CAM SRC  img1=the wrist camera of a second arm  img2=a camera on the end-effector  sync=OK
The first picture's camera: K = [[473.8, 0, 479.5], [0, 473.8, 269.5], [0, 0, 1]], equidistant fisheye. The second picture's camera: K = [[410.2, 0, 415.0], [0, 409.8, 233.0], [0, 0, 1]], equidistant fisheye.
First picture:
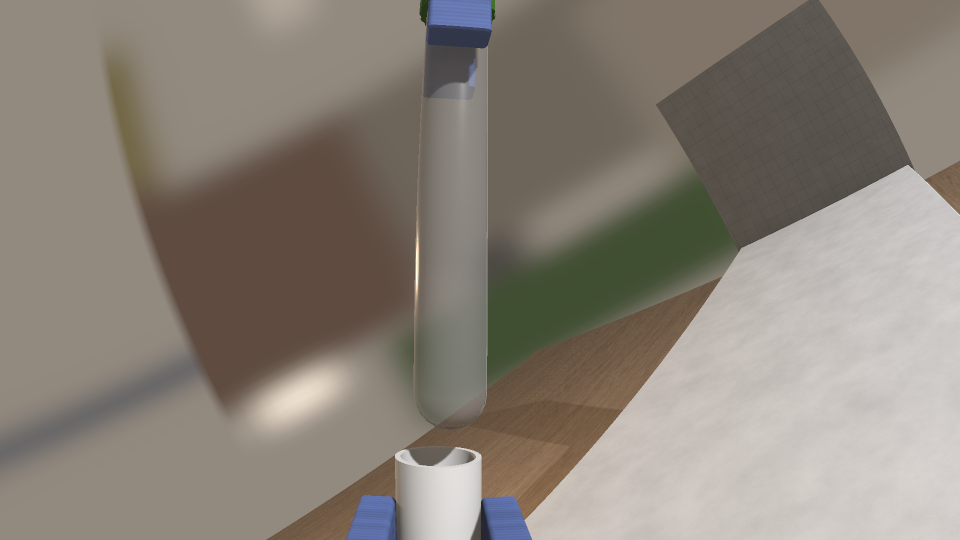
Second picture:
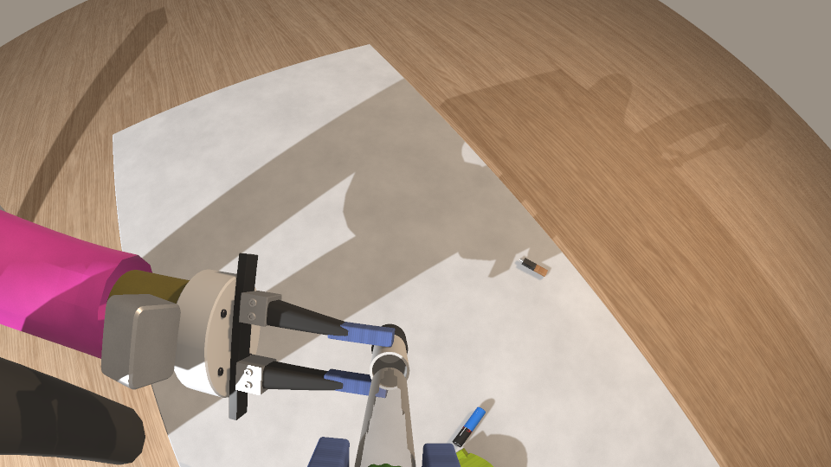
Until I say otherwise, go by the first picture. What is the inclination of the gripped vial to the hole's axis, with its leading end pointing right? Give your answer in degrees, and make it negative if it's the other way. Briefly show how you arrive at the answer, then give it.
Leading end at (450, 428)
50 mm back along its center line: (452, 223)
If it were straight, that would be at (452, 223)
The difference has a component of 0.8 px left
At about 4.06 px/mm, that's 0.8 / 4.06 = 0.2 mm
Its rear end leans asin(0.2 / 50) = 0° that way
Answer: 0
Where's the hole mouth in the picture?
(438, 456)
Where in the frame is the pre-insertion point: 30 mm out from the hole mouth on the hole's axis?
(438, 334)
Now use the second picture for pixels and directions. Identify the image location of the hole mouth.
(389, 371)
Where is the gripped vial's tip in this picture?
(389, 380)
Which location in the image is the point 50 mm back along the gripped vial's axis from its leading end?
(387, 414)
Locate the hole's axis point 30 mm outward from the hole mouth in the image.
(389, 388)
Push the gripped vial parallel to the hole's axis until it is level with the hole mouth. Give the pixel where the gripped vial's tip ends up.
(389, 376)
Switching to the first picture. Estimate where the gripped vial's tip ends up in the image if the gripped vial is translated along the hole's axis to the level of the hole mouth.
(450, 456)
